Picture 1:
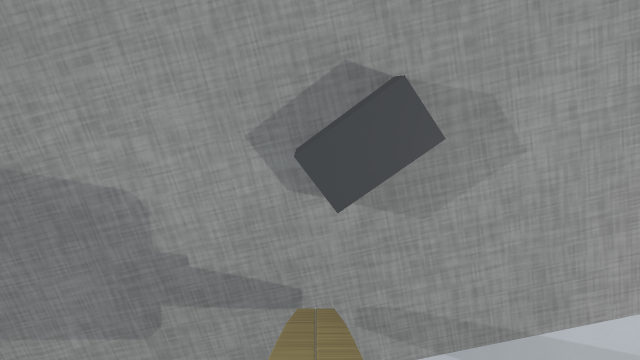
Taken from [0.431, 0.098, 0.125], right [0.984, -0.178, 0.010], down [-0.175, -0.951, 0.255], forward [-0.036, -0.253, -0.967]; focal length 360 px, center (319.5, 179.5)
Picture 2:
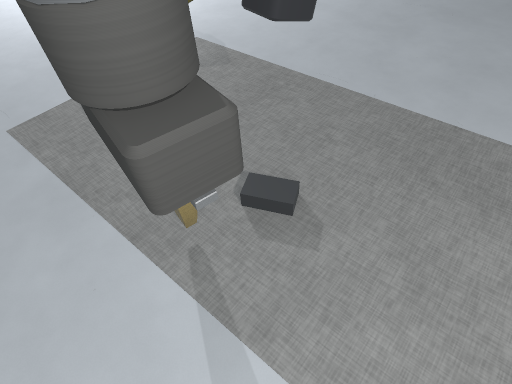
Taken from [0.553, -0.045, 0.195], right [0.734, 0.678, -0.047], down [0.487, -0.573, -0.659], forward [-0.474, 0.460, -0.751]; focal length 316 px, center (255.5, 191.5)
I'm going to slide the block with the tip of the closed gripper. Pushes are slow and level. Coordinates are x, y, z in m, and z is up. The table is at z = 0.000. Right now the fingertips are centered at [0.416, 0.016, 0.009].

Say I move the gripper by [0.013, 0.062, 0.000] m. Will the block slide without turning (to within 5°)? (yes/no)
no

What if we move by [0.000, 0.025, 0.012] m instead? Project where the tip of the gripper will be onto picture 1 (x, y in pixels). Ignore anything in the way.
[301, 273]

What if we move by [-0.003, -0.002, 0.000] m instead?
[309, 322]
